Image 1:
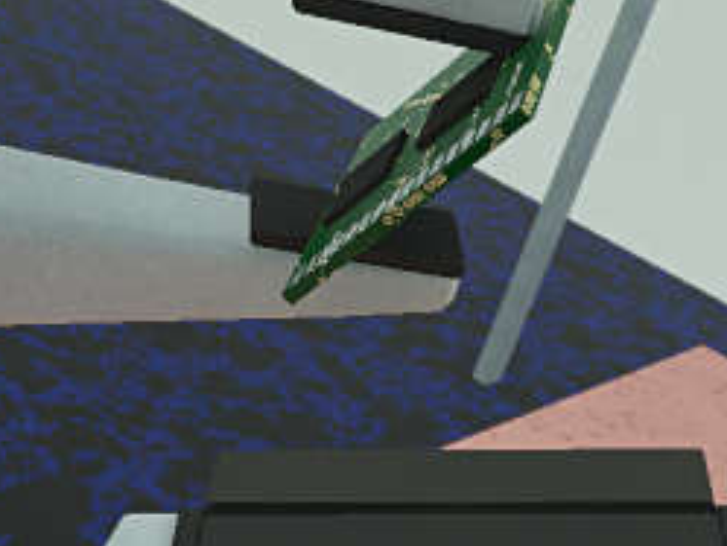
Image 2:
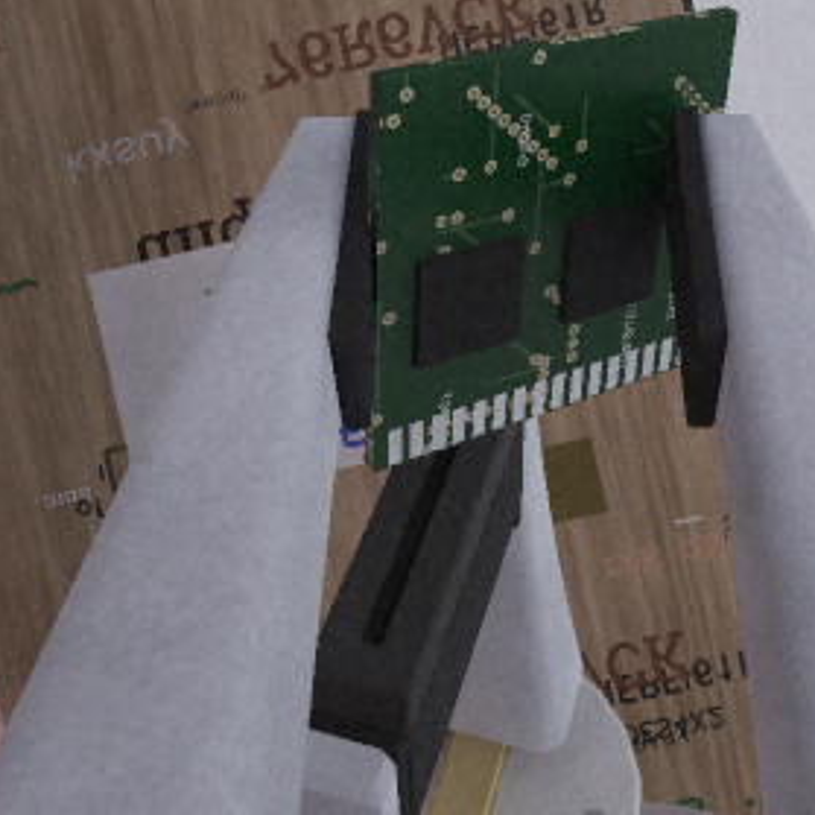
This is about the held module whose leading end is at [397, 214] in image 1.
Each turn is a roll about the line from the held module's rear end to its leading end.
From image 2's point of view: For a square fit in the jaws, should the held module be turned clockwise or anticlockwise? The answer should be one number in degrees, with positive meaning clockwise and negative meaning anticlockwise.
32

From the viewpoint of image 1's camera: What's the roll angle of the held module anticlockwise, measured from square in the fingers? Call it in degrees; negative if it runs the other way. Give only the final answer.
-32

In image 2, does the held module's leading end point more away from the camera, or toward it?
away

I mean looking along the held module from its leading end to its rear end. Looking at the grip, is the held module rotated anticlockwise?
no

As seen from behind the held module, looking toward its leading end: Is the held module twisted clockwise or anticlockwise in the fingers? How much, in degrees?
32° anticlockwise
